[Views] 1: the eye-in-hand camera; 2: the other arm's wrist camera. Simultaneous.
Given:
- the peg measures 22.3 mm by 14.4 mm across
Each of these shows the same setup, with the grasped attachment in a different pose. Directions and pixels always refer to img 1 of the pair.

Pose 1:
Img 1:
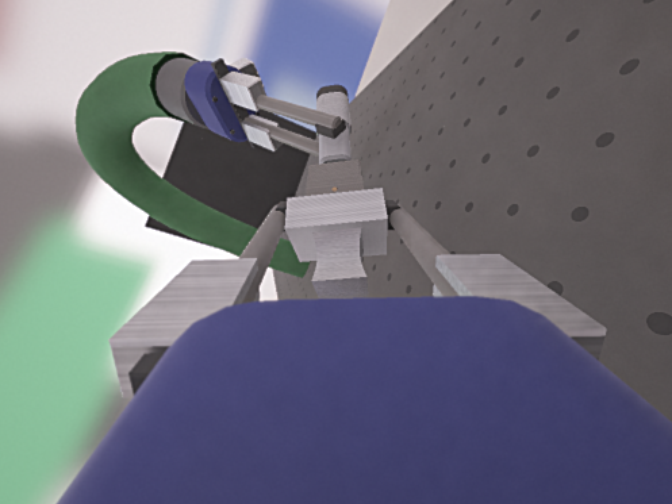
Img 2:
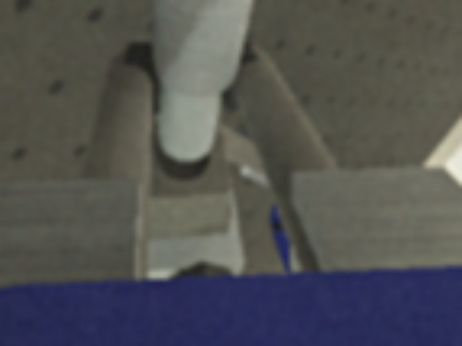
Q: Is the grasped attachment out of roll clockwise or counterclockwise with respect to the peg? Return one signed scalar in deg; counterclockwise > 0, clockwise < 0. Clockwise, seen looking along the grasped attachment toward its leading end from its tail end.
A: 0.0
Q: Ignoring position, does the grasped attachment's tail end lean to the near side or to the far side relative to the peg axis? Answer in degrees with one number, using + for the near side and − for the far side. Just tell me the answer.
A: -0.1
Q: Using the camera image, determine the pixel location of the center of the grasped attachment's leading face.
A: (335, 175)
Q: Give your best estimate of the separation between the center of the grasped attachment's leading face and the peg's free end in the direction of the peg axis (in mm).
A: 10.1 mm

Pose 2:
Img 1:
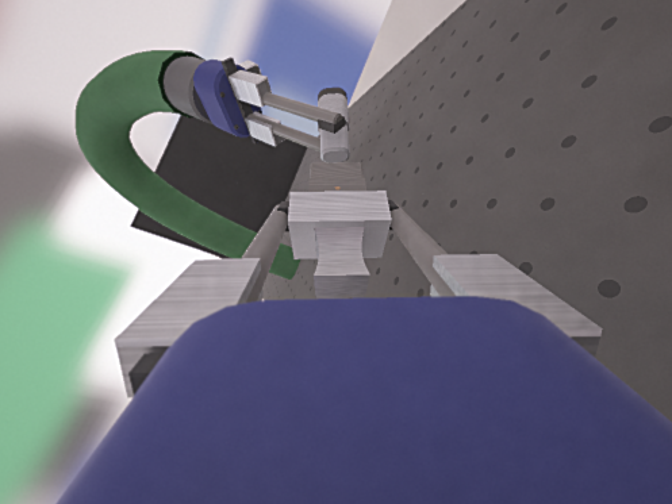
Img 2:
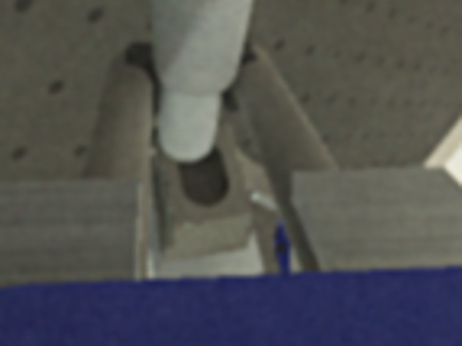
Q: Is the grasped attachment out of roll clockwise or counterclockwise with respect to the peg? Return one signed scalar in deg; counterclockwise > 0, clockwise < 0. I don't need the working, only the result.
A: -4.5
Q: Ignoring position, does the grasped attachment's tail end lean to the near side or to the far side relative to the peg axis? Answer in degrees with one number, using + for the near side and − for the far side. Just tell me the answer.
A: 0.0
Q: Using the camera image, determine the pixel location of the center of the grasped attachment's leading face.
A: (335, 176)
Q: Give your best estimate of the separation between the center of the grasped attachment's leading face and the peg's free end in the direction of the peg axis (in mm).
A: 29.4 mm

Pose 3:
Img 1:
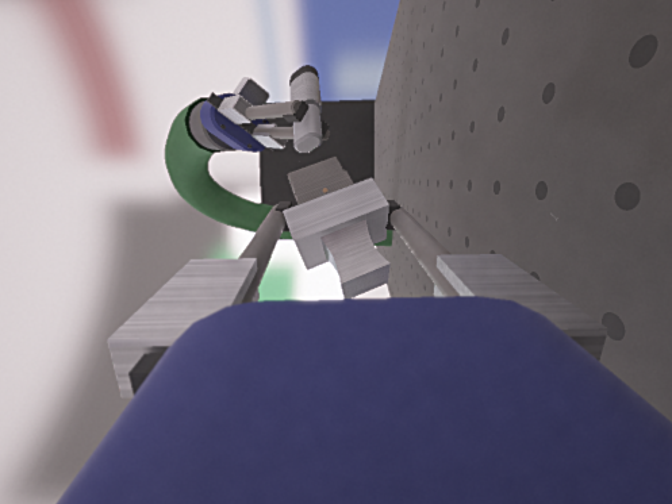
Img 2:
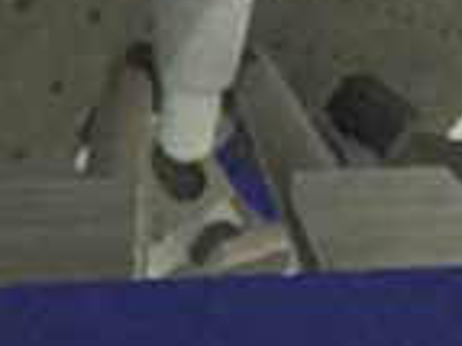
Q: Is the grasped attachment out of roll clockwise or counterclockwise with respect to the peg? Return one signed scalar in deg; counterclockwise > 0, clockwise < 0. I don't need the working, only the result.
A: -29.2
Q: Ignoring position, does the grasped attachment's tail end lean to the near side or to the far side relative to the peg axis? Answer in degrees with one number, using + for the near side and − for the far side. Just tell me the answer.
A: 2.8
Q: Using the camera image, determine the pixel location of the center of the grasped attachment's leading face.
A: (315, 177)
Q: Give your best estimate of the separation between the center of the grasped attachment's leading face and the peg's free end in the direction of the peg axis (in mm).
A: 33.9 mm

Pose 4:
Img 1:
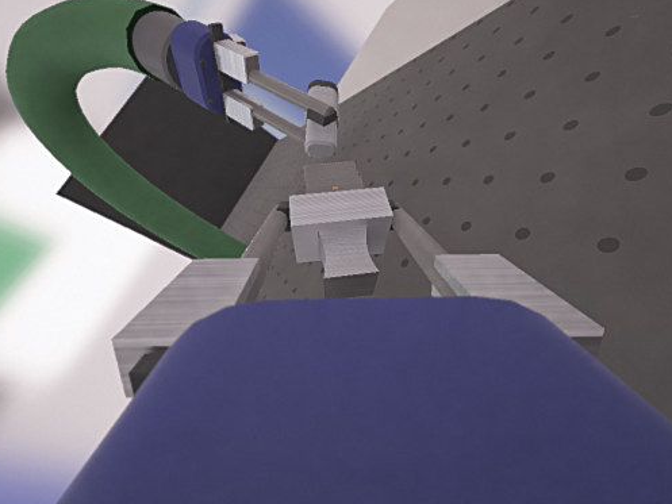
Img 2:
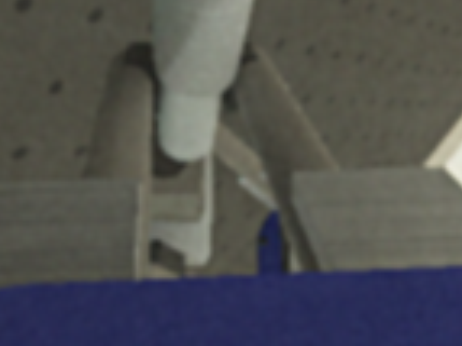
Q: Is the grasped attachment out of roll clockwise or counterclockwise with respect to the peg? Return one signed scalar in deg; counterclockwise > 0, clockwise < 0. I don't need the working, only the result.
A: 8.1
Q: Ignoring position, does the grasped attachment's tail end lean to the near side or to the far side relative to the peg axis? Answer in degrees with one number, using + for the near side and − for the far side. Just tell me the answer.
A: -1.1
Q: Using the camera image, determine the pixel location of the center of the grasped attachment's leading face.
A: (329, 177)
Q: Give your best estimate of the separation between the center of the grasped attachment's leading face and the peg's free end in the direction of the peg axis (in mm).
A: 21.0 mm

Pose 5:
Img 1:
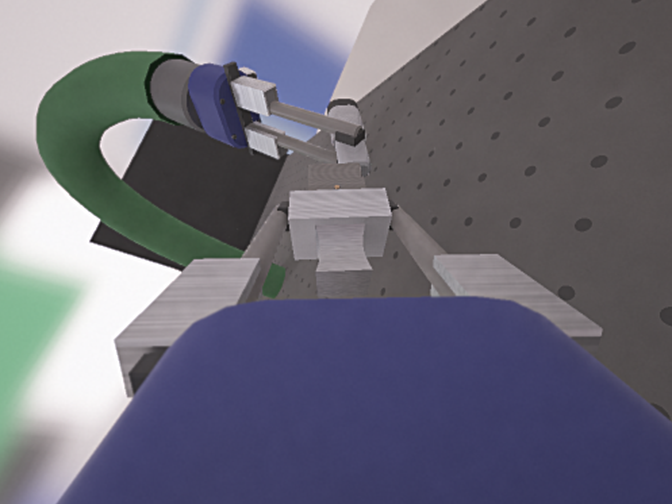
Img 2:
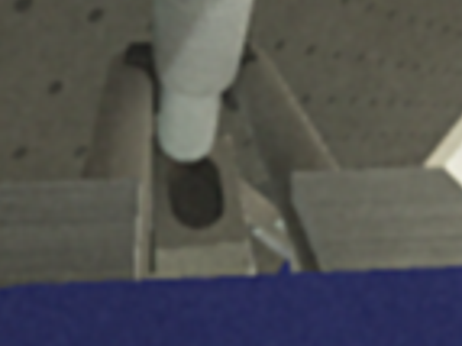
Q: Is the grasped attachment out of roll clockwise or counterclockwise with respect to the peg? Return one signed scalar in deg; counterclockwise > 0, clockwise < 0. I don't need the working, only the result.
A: 0.0
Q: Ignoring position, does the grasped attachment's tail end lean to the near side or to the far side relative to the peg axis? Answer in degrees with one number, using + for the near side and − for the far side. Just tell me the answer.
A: 1.0
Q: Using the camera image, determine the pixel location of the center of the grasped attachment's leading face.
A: (334, 178)
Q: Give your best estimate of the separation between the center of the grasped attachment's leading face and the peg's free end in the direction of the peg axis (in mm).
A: 7.2 mm

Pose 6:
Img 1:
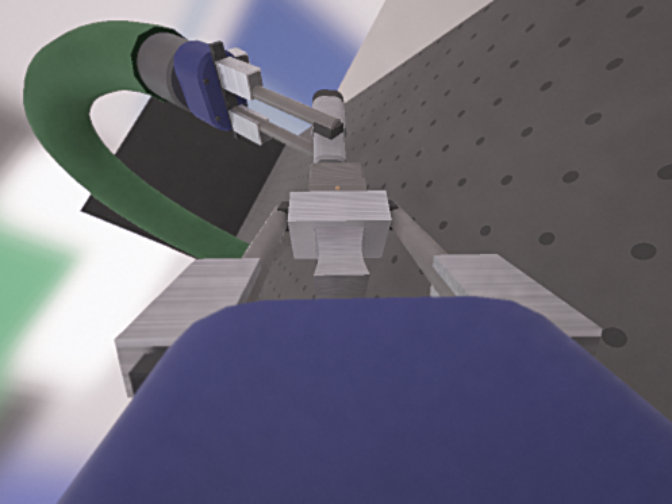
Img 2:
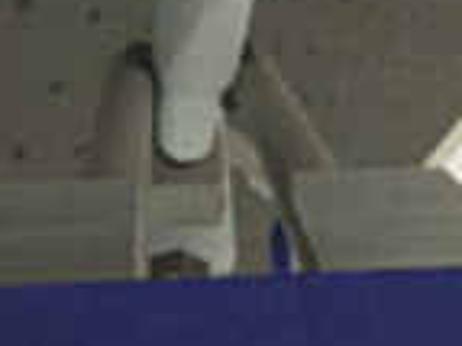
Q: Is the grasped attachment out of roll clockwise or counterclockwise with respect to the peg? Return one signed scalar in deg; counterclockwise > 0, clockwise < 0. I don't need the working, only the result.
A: 3.5
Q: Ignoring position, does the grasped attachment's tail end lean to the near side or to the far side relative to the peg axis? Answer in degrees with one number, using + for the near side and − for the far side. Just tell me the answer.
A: 0.0
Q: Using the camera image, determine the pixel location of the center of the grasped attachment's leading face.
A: (335, 176)
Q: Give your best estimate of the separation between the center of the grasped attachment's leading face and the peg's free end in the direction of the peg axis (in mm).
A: 10.7 mm
